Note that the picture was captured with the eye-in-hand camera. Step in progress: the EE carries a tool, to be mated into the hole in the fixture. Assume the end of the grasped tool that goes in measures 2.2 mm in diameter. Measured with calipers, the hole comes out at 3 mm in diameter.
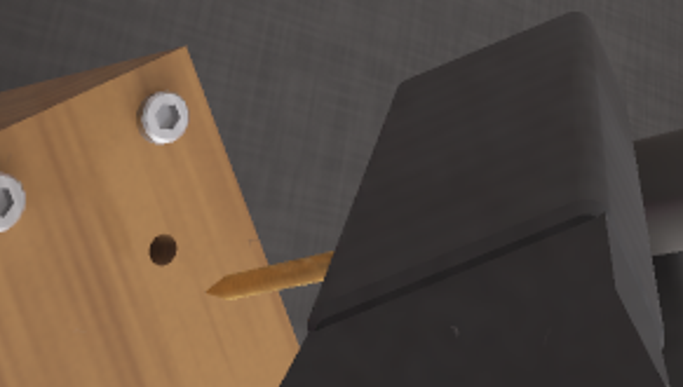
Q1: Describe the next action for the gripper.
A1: Swing the tool's tail end 7 degrees down in the image and 3 degrees toward the camera, pivoting on its leading end. Move the tool 3.8 mm up in the image. Then guide it straight in.
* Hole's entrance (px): (163, 249)
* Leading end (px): (207, 292)
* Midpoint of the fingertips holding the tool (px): (556, 197)
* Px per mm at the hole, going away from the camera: 9.4
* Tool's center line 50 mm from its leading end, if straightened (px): (635, 292)
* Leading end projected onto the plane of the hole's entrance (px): (157, 291)
